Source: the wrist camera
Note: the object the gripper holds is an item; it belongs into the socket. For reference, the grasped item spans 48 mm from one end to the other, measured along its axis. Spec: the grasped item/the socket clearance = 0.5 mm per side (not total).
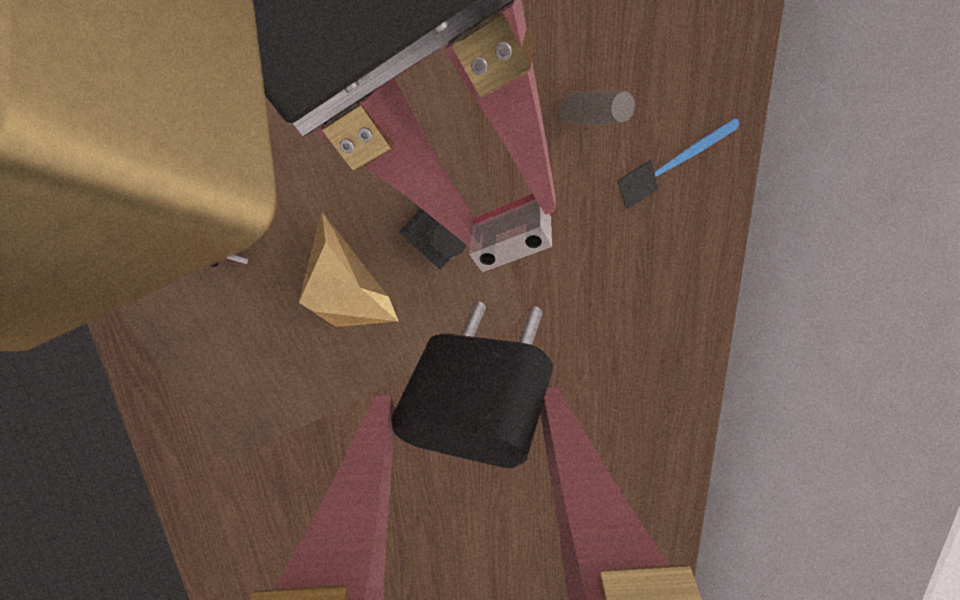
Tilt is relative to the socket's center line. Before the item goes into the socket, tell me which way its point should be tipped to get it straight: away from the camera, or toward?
Away
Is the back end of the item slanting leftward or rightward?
It slants leftward.
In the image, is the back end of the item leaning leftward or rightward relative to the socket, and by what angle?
Leftward, 15°
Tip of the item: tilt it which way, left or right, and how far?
15° to the left
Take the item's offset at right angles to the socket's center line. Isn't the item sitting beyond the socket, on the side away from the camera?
No
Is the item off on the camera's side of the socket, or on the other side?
the camera's side
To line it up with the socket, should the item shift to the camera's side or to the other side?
the other side
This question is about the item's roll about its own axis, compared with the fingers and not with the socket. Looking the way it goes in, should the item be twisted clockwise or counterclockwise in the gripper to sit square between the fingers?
It should be twisted clockwise in the gripper.
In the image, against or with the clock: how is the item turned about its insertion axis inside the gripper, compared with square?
against the clock
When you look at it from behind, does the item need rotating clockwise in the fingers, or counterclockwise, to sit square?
clockwise
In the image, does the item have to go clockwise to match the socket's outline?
No.
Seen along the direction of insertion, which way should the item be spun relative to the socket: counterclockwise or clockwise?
It should be spun counterclockwise.
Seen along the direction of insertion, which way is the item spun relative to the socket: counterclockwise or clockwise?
It's spun clockwise.
